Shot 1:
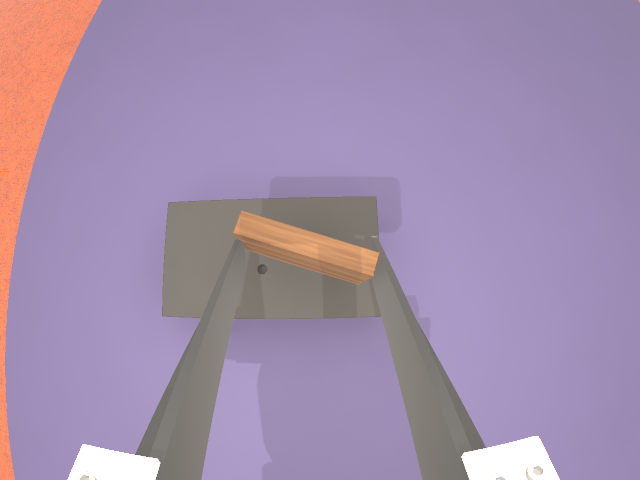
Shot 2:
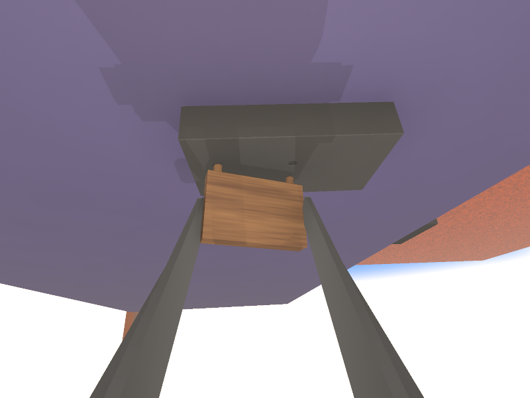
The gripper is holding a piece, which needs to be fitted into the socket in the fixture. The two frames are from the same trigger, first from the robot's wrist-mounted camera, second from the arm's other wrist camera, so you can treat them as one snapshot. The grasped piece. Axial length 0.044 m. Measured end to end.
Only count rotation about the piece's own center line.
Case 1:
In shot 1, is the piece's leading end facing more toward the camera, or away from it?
Away

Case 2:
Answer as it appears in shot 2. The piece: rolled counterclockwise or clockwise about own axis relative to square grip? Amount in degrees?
18° clockwise

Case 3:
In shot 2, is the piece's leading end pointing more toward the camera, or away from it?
Away
